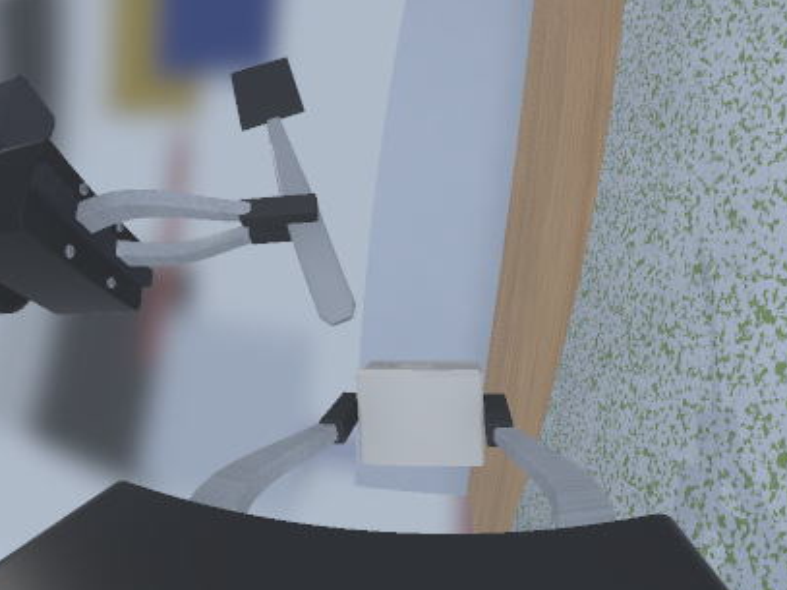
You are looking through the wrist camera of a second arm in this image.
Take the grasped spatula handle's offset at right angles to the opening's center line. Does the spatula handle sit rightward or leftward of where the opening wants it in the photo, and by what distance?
Leftward, 25.8 mm
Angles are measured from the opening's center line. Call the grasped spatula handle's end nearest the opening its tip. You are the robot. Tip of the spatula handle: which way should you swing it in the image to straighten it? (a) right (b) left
b
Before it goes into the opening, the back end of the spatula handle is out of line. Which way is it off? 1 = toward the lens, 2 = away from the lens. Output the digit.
2
